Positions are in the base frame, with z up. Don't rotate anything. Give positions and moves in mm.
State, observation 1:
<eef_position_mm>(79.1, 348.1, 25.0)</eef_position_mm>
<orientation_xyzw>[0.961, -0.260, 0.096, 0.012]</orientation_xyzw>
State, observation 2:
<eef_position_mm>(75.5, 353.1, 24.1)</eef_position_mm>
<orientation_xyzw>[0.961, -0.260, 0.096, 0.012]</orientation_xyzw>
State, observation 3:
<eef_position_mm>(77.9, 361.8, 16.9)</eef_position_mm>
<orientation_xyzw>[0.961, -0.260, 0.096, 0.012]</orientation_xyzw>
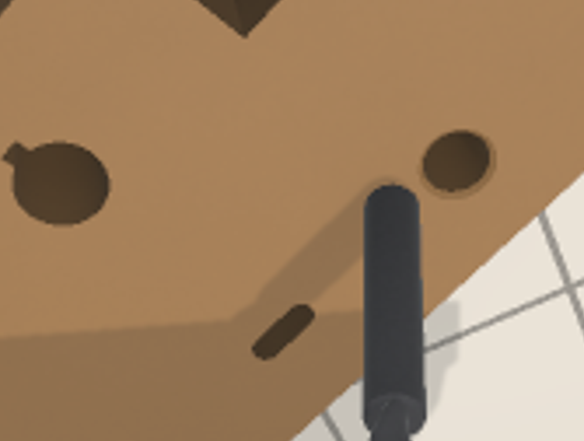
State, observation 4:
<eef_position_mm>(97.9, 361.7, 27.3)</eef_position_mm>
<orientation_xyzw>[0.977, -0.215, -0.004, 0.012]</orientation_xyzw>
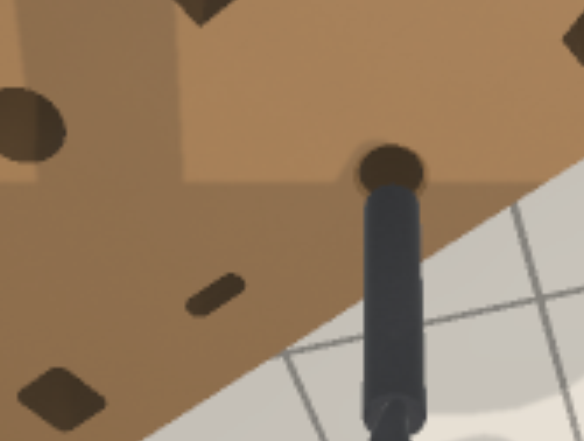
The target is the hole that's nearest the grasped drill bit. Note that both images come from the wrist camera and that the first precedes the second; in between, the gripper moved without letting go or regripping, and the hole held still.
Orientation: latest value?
[0.977, -0.215, -0.004, 0.012]
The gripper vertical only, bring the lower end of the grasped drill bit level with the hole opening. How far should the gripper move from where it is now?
(0.0, 0.0, -11.1)
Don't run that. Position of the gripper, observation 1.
(79.1, 348.1, 25.0)
